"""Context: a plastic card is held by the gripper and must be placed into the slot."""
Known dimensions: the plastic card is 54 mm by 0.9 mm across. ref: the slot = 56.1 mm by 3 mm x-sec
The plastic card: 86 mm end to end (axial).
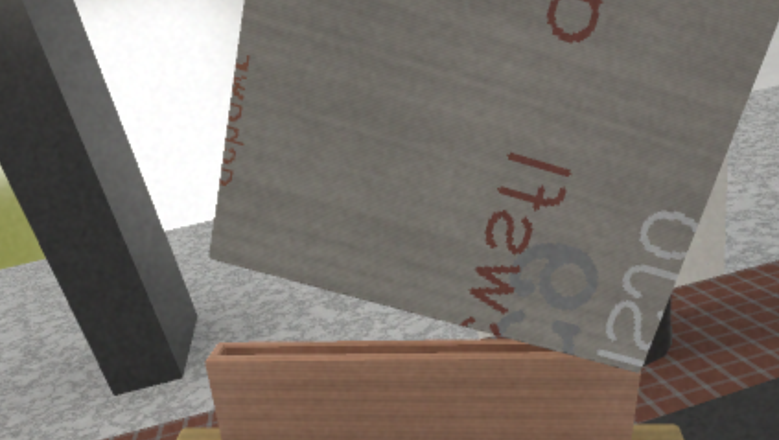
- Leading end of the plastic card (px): (430, 317)
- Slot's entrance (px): (423, 347)
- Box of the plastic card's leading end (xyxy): [220, 260, 628, 371]
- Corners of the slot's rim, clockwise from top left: (225, 345), (624, 341), (629, 350), (218, 354)
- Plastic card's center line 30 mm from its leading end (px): (502, 47)
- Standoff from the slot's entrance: 7.8 mm
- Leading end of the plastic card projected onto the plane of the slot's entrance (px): (432, 375)
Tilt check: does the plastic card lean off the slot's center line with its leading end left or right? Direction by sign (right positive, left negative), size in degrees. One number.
-16.5
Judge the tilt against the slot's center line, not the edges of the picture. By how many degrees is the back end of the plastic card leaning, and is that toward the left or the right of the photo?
16.5°, toward the right.
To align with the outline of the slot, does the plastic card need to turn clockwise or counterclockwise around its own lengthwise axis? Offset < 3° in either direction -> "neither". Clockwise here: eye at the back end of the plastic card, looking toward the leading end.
neither
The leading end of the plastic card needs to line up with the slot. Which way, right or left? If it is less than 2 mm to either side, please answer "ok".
ok
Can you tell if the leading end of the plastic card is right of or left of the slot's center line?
Right
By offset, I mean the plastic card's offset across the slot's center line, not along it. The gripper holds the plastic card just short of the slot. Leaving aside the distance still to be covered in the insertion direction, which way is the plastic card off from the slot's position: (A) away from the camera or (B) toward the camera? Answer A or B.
B
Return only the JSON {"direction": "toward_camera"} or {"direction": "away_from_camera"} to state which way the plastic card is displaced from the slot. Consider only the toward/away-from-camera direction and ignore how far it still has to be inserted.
{"direction": "toward_camera"}
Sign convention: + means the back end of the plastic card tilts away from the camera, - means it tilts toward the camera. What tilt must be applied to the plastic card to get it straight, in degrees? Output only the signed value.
-8.2
